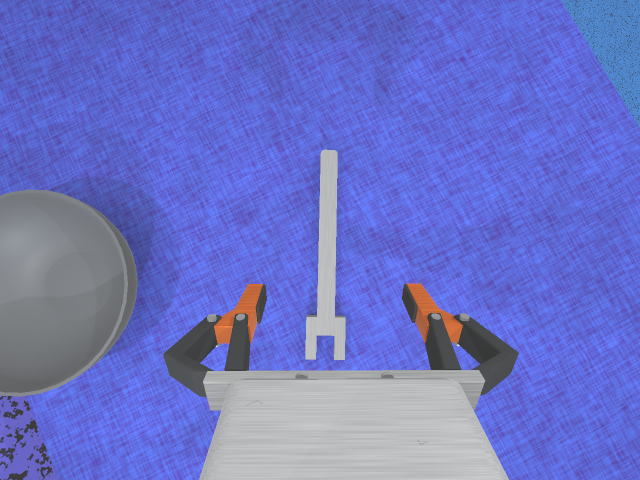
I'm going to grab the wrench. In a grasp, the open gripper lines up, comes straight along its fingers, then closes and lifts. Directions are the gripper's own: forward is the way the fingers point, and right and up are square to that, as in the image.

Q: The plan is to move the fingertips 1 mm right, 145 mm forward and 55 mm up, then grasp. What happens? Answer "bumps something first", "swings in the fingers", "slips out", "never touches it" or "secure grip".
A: never touches it
